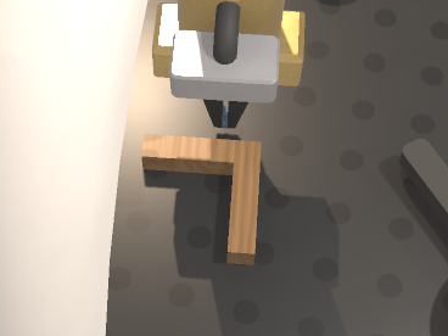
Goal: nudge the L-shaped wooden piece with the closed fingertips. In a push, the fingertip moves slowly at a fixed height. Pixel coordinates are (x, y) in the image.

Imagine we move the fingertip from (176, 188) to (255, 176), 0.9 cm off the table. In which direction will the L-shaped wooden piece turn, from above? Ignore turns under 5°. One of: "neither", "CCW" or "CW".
neither
